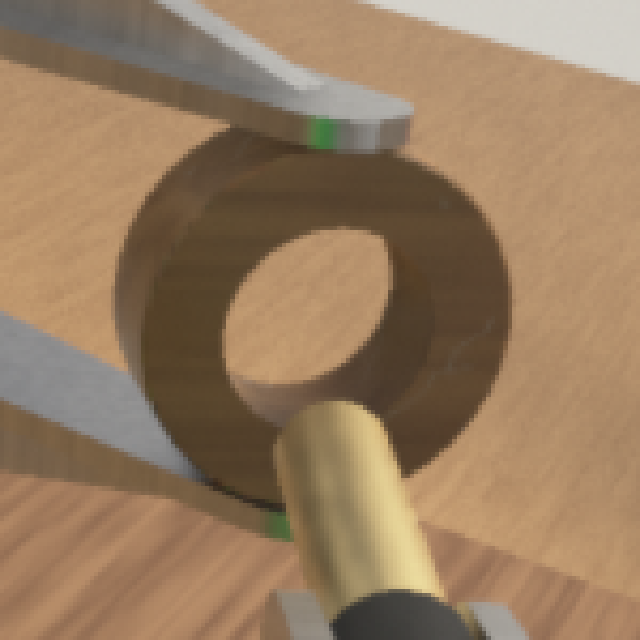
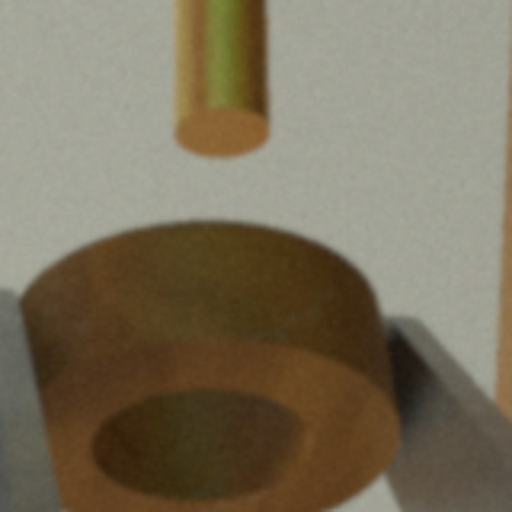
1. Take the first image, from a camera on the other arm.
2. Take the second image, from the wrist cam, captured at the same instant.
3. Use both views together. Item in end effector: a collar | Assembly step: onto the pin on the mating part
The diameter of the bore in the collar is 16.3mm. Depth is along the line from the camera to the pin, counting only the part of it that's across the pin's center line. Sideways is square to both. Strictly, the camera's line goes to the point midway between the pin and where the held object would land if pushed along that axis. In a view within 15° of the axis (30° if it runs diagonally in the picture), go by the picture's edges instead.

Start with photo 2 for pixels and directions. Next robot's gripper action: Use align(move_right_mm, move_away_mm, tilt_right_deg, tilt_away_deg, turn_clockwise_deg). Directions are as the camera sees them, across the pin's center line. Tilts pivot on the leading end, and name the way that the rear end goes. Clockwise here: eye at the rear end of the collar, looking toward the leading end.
align(2.5, -1.3, -4, 8, 0)
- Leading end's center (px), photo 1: (329, 333)
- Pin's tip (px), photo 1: (331, 453)
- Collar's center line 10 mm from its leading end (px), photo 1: (293, 291)
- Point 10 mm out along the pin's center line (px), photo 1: (314, 397)
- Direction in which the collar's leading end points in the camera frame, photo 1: [0.13, 0.43, -0.89]
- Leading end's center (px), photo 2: (191, 330)
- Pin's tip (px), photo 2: (221, 133)
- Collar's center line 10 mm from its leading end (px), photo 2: (199, 438)
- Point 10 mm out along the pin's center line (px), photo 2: (222, 238)
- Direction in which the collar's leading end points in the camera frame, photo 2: [0.07, -0.80, 0.60]
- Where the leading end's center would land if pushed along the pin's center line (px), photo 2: (191, 142)
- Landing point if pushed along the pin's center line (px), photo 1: (361, 426)
